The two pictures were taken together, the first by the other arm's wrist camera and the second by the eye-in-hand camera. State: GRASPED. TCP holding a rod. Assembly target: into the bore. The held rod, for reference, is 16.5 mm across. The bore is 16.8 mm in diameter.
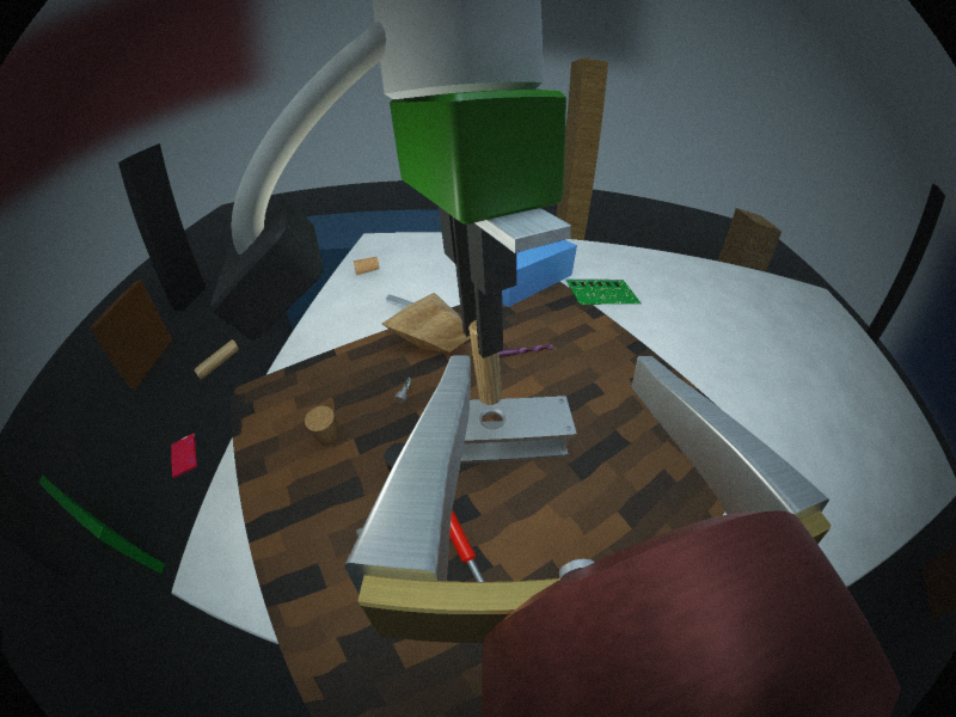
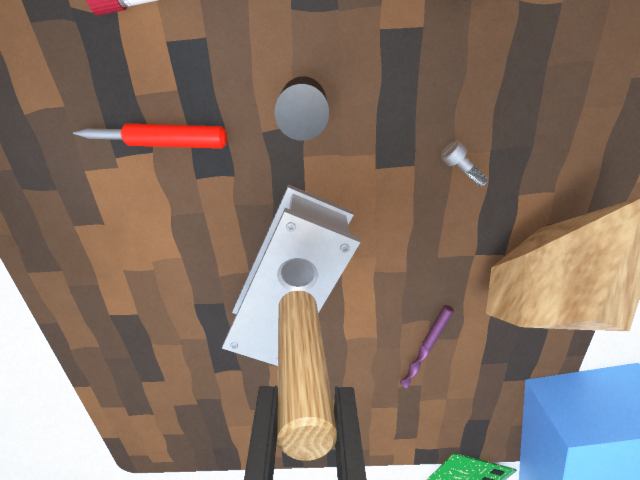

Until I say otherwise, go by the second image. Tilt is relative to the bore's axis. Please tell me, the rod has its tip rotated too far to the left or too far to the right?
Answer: Too far to the left.
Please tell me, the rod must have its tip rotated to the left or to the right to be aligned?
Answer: To the right.
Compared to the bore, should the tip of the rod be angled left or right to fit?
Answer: Right.
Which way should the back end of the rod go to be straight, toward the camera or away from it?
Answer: Away from the camera, by 5°.
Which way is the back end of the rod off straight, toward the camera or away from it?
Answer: Toward the camera, by 5°.
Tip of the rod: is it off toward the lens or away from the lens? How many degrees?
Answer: Away from the lens, 5°
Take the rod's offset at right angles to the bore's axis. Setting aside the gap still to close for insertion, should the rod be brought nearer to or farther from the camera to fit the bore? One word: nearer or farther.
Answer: farther
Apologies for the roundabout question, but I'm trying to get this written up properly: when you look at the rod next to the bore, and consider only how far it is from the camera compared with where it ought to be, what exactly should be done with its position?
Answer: Move it farther from the camera
